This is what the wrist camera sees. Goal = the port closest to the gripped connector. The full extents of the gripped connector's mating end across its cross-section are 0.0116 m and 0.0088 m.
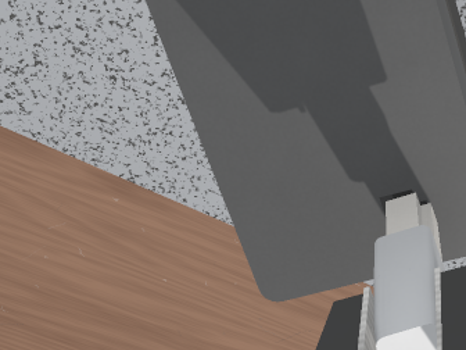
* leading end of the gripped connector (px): [409, 219]
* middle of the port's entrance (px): [403, 217]
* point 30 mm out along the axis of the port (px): [400, 309]
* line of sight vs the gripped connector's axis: 31.4°
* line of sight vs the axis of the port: 31.2°
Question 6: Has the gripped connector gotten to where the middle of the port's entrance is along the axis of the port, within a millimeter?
yes
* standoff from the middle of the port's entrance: 0.4 mm
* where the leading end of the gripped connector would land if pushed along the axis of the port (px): [409, 218]
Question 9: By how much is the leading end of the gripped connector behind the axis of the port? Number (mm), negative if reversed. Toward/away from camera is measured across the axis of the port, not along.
0.1
